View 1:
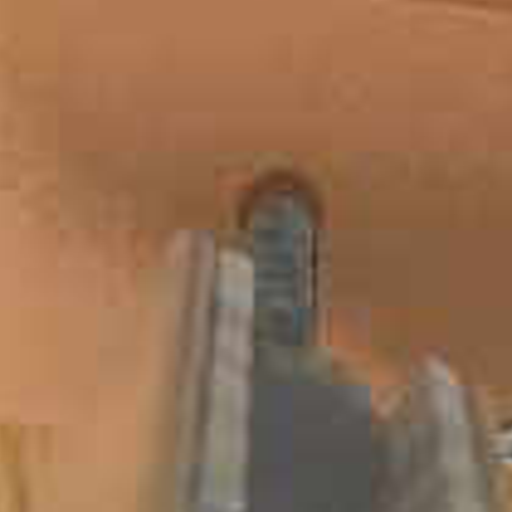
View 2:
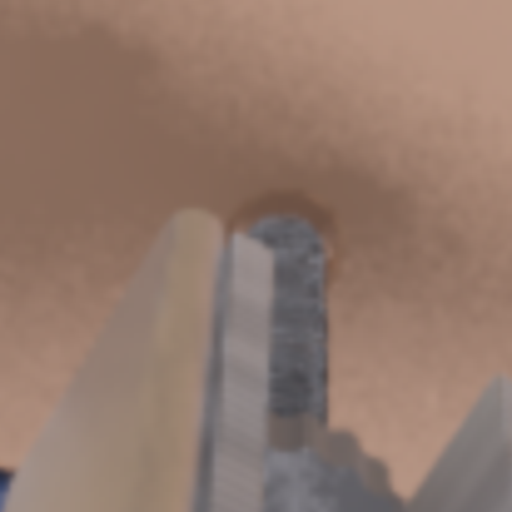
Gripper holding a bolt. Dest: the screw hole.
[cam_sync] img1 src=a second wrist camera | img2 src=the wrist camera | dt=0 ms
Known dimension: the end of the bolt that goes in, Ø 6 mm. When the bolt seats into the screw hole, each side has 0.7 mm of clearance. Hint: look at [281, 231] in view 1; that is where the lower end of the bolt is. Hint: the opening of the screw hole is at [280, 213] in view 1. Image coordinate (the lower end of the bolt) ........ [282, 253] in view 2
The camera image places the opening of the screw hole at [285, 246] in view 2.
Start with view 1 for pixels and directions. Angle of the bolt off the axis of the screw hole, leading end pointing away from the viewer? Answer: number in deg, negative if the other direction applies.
0

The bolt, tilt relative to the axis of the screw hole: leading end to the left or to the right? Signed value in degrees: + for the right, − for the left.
0

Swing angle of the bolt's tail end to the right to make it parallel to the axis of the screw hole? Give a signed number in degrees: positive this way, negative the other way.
0
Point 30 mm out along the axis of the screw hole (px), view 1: [277, 357]
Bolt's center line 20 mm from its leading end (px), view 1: [280, 324]
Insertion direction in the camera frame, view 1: [0.06, -0.37, 0.93]
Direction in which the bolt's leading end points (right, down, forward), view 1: [0.06, -0.37, 0.93]
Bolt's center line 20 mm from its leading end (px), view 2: [278, 377]
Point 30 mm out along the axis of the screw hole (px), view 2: [278, 439]
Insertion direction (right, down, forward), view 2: [0.06, -0.38, 0.93]
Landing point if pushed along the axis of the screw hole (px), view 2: [283, 238]
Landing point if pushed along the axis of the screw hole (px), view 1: [281, 220]

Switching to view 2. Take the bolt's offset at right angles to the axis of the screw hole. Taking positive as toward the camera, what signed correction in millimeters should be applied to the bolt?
-0.6 mm

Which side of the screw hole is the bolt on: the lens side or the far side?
the lens side
